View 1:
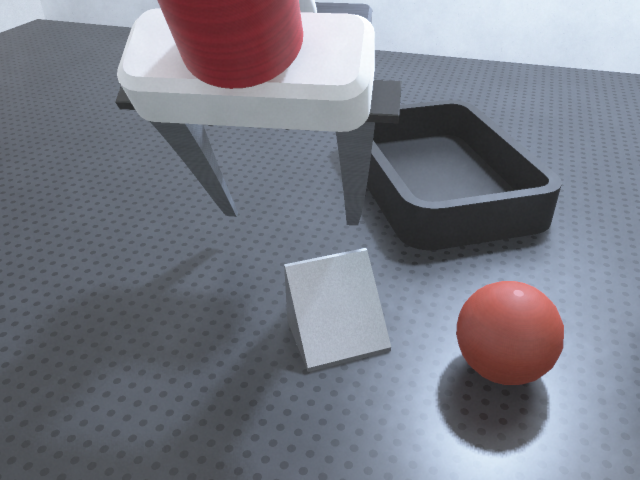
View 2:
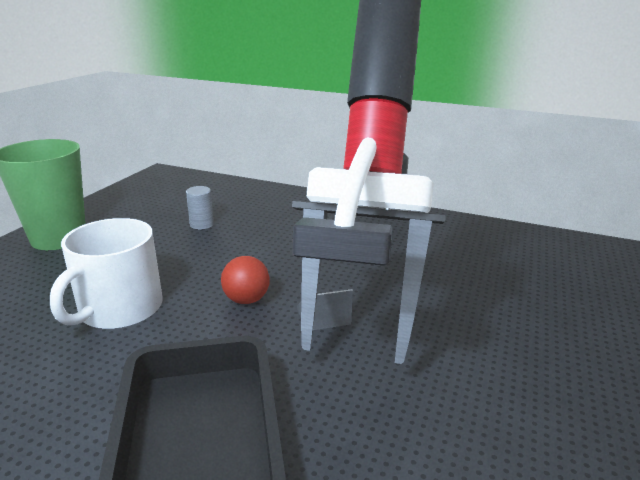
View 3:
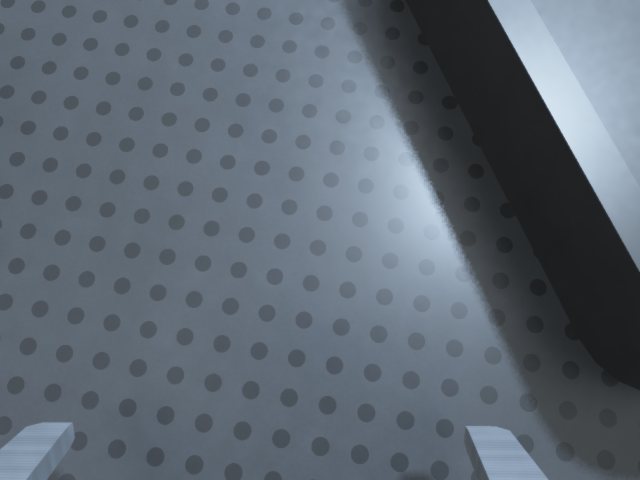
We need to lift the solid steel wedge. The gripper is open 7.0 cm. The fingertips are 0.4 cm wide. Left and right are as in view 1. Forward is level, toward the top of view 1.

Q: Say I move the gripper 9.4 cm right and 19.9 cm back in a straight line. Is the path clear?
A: No.
